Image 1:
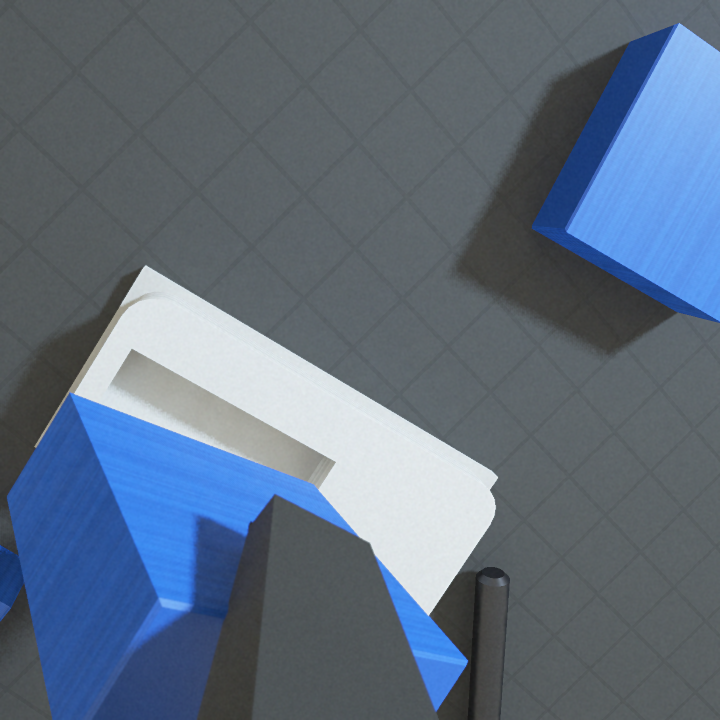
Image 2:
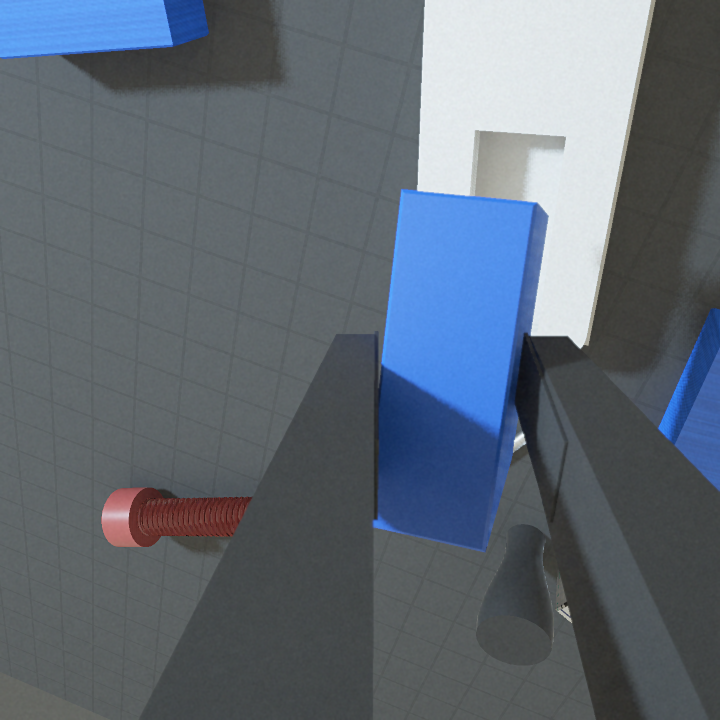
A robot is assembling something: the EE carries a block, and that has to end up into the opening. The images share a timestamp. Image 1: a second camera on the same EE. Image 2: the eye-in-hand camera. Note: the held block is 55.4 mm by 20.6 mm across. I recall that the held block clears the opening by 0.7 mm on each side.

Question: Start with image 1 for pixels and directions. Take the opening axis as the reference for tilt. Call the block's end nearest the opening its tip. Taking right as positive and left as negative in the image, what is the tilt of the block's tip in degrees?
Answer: -20.8°

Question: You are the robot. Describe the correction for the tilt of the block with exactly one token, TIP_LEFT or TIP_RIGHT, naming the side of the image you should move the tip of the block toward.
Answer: TIP_RIGHT

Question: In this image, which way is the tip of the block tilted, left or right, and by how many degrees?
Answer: Left, 20.8 degrees

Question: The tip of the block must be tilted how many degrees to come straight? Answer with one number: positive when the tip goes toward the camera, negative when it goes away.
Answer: -8.8°

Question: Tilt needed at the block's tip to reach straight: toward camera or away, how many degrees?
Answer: Away, 8.8°

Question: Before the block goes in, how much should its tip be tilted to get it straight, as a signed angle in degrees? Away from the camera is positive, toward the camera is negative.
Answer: +8.8°

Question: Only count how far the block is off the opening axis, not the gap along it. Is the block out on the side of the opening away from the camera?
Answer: No

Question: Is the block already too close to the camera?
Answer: Yes

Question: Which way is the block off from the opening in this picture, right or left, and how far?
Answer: Left, 7 mm
